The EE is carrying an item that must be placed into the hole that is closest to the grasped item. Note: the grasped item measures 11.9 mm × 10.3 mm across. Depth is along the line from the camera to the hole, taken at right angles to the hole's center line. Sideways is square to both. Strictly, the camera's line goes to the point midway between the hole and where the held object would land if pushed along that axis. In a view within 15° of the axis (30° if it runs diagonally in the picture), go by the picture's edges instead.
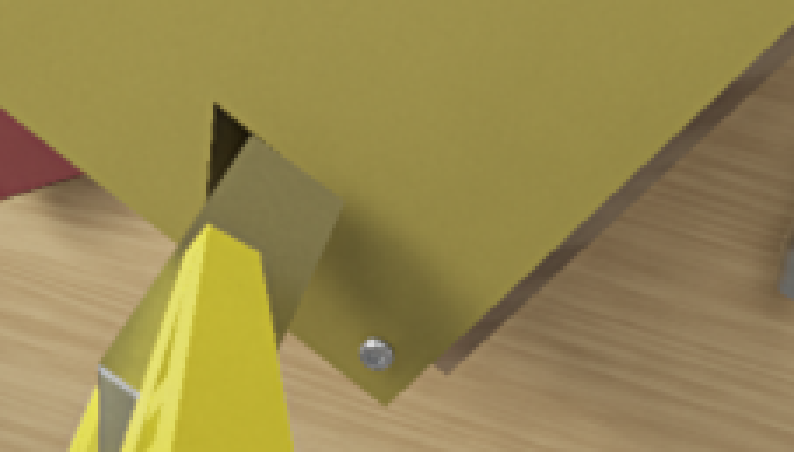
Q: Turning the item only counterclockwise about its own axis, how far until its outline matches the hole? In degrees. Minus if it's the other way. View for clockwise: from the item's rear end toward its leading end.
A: -3
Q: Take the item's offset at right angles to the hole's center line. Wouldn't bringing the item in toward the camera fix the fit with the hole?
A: No
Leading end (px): (281, 189)
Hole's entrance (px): (243, 165)
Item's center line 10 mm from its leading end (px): (258, 232)
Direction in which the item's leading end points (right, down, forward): [0.22, -0.38, 0.90]
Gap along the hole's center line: 5.7 mm
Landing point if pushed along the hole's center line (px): (295, 166)
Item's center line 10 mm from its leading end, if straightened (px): (255, 234)
